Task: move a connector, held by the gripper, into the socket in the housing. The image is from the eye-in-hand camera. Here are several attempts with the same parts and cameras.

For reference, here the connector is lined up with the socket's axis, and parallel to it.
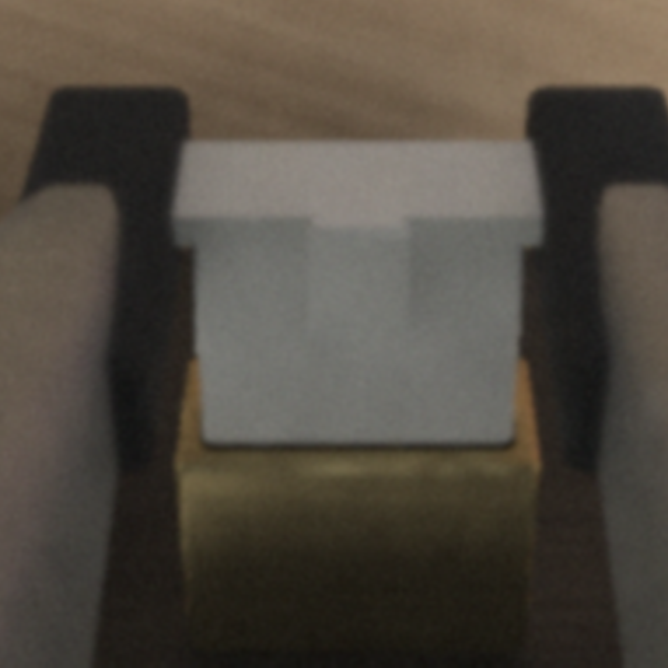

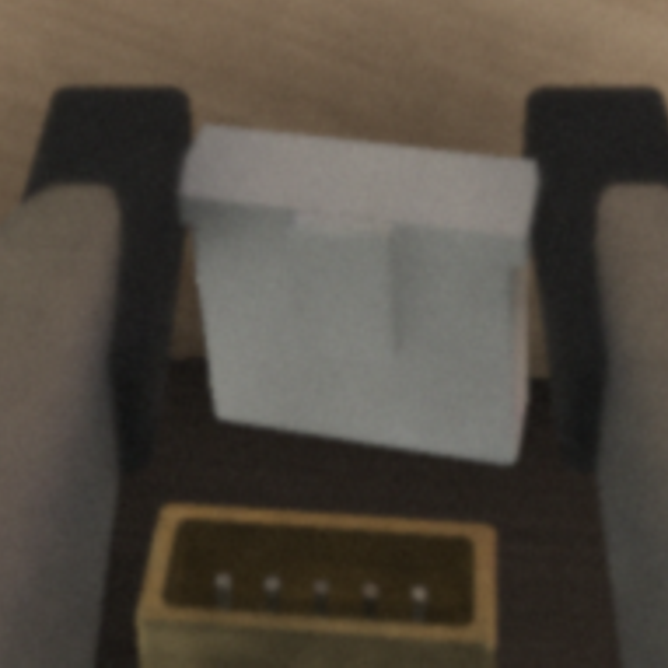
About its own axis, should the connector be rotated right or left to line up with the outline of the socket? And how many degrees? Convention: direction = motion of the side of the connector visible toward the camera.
9.1° right
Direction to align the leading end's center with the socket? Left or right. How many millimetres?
3.1 mm left
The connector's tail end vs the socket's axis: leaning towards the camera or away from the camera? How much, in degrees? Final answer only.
0.2° away
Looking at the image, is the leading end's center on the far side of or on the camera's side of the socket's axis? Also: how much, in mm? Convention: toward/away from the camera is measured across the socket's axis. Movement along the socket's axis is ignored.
3.9 mm to the far side
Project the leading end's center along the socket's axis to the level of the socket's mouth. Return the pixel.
(371, 514)

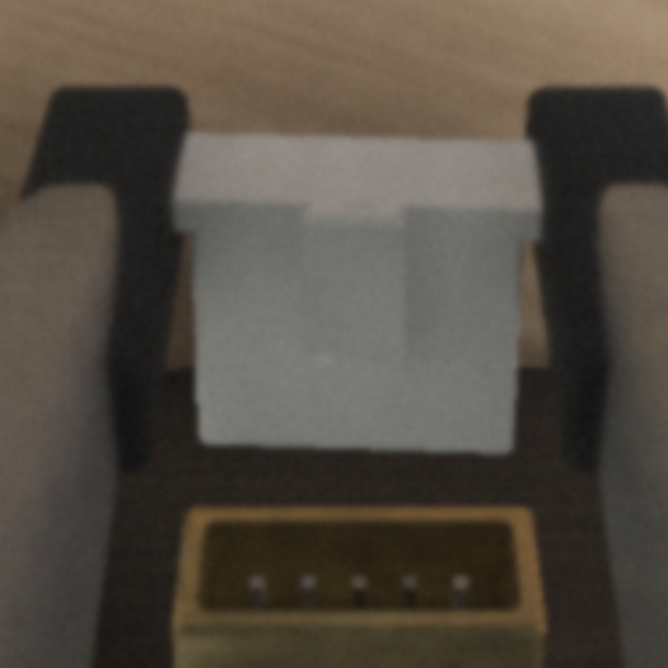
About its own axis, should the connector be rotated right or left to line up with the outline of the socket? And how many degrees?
2.3° right
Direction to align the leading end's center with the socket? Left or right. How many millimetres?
0.1 mm right
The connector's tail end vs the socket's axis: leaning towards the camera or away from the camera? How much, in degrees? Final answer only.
2.5° away
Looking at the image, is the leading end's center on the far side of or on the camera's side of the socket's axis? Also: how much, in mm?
4.4 mm to the far side
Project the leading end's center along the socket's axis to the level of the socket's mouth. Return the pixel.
(357, 500)

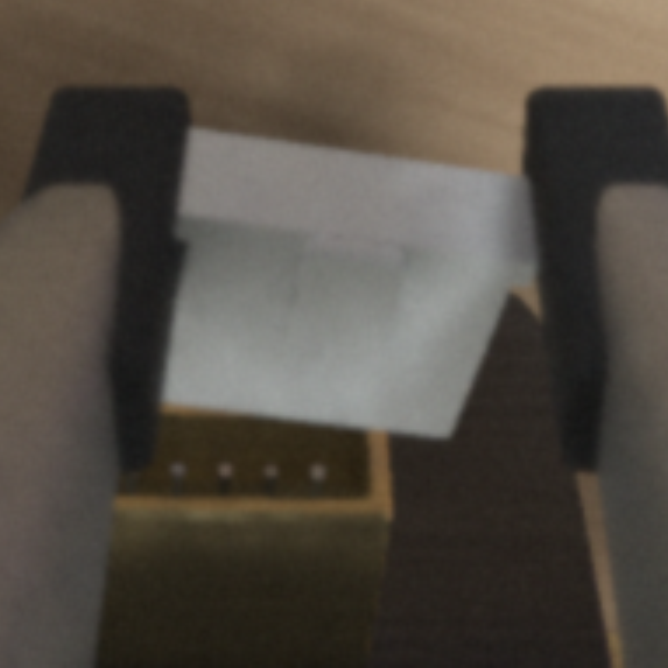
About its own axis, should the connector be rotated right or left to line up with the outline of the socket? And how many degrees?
2.7° right
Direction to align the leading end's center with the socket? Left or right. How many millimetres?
4.6 mm left
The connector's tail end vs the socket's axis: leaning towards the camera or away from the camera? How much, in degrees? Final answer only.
4.4° towards
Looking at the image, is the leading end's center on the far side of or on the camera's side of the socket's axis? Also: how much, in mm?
0.4 mm to the camera's side
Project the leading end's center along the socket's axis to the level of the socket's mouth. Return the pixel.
(296, 465)

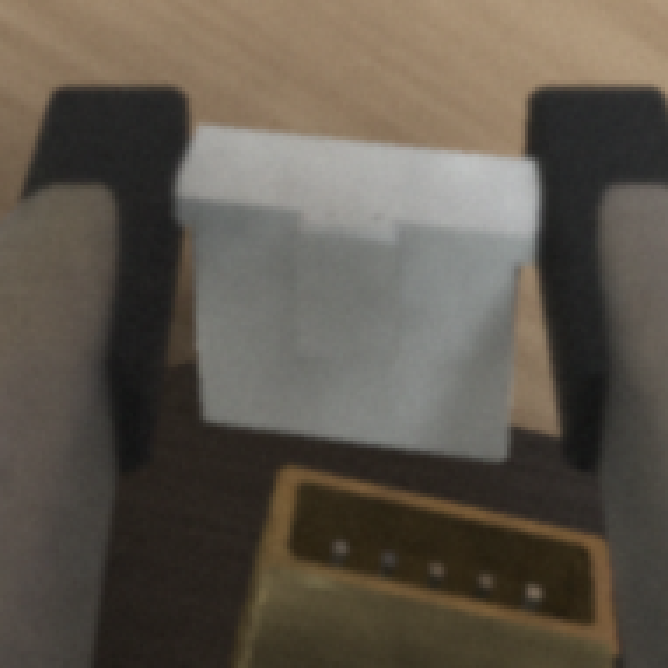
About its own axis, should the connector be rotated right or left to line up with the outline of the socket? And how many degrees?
4.2° right
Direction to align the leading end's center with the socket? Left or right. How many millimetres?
7.2 mm right
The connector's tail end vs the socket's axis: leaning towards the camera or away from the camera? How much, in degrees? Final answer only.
9.2° towards
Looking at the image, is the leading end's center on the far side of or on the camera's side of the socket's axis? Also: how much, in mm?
1.2 mm to the far side
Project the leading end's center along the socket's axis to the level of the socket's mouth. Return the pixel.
(334, 495)

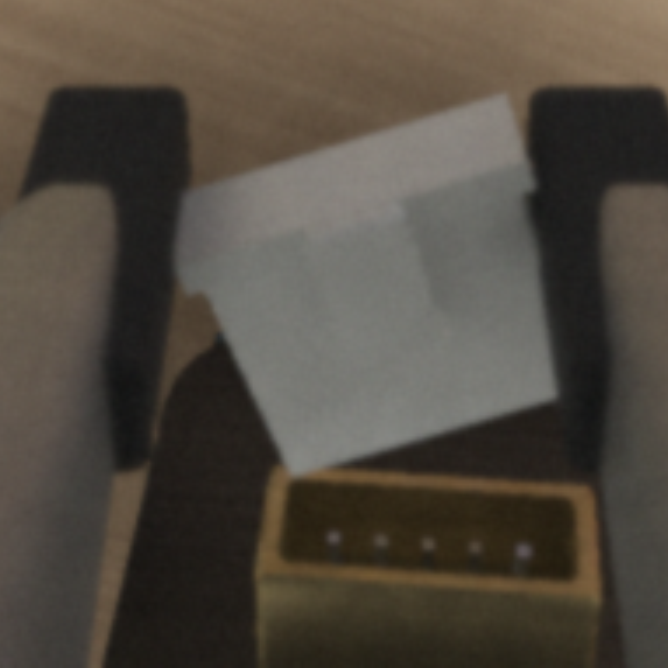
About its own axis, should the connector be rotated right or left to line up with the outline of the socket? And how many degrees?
10.1° left
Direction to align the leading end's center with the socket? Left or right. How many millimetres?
0.0 mm
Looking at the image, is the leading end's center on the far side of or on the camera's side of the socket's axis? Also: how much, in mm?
0.1 mm to the far side
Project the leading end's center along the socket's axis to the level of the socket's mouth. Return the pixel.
(428, 527)
